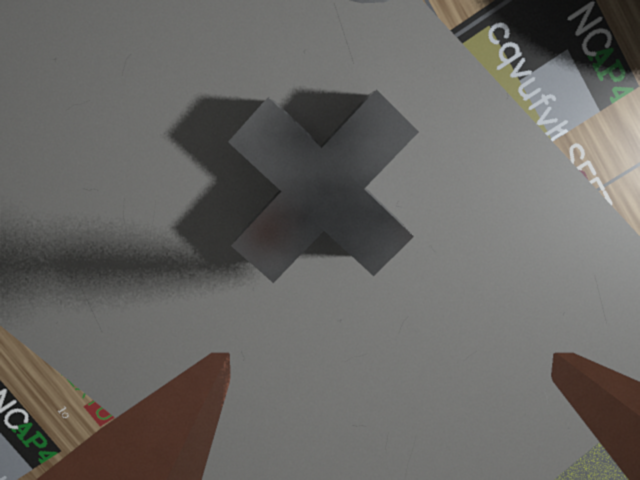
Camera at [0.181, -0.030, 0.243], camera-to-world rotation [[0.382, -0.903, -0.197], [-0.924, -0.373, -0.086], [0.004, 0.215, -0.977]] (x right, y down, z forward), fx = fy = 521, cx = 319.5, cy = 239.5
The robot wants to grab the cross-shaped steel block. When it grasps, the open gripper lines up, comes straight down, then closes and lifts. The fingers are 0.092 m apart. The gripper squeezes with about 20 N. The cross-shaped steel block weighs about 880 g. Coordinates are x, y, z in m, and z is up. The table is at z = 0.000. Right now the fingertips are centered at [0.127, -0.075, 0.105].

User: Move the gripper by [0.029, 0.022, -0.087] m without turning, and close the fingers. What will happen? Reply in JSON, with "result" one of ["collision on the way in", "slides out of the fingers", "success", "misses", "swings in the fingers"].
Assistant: {"result": "success"}

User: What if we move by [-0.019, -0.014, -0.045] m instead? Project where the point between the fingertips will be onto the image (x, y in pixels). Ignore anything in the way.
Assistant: [387, 366]

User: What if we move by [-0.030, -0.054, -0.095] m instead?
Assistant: [439, 369]

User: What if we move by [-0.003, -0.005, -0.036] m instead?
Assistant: [388, 331]

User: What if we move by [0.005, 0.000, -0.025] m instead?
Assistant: [386, 318]
